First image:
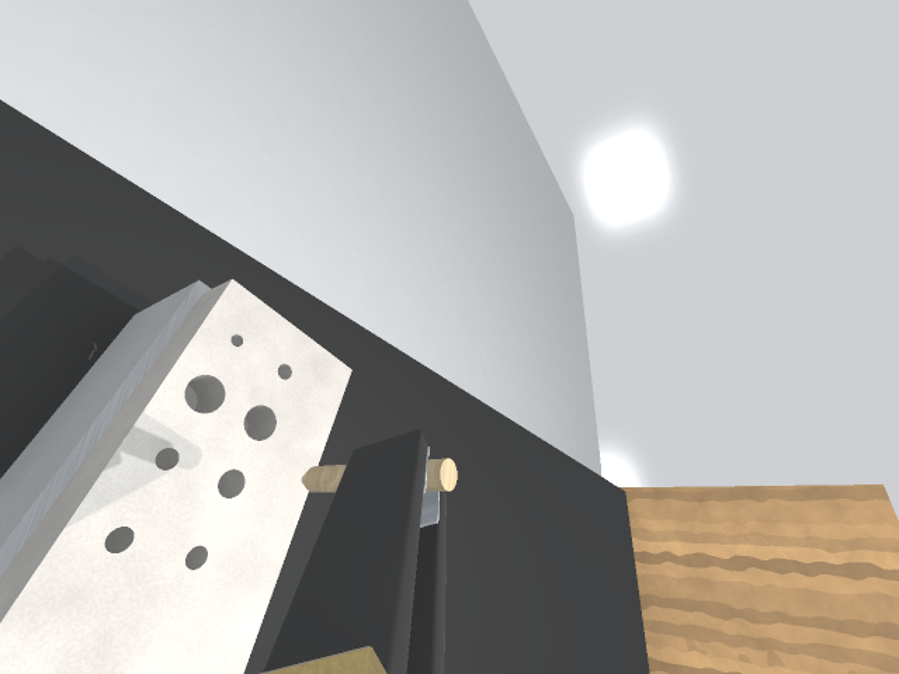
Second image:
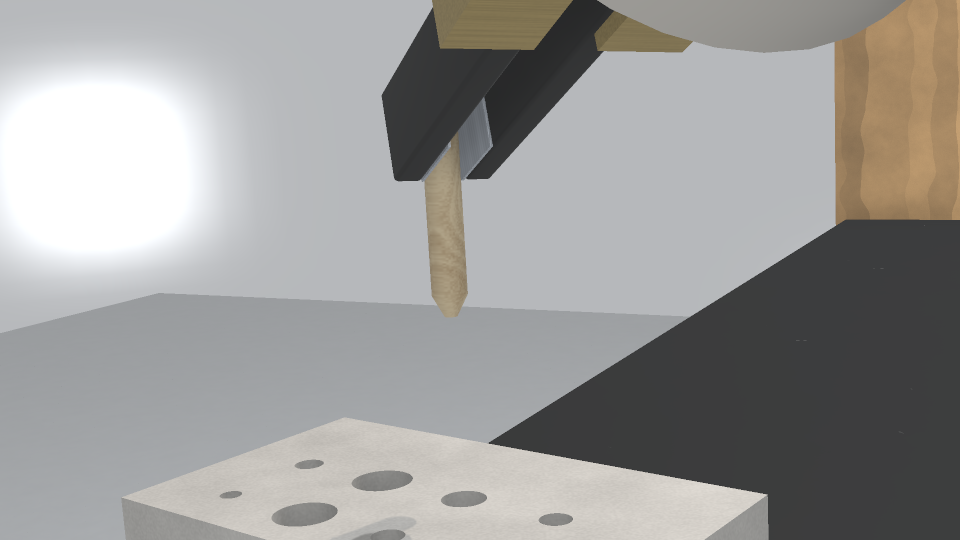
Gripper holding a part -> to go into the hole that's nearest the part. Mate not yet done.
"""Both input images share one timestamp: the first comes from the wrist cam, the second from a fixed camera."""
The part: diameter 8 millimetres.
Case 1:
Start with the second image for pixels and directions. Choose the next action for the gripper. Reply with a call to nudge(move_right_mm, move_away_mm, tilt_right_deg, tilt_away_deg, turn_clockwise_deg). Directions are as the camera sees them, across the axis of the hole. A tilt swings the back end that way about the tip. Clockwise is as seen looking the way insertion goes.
nudge(0.3, -0.8, 0, 0, 0)
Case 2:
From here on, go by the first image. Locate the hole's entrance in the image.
(231,483)
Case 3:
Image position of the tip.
(305,479)
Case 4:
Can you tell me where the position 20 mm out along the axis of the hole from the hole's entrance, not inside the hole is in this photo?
(263,482)
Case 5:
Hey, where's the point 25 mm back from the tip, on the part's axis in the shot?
(359,477)
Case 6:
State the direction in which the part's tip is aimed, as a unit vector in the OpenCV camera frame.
[-0.84, 0.21, 0.51]
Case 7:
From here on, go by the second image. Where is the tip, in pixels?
(451,316)
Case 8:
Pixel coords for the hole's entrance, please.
(463,498)
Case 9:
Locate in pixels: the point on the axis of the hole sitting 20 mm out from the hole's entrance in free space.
(458,413)
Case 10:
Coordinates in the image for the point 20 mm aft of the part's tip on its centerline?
(445,226)
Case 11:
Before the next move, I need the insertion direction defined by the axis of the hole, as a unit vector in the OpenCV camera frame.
[0.06, 0.99, 0.16]
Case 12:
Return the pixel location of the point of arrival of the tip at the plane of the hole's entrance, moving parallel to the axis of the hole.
(462,497)
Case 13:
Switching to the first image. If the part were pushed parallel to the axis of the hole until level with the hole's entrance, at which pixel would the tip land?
(233,482)
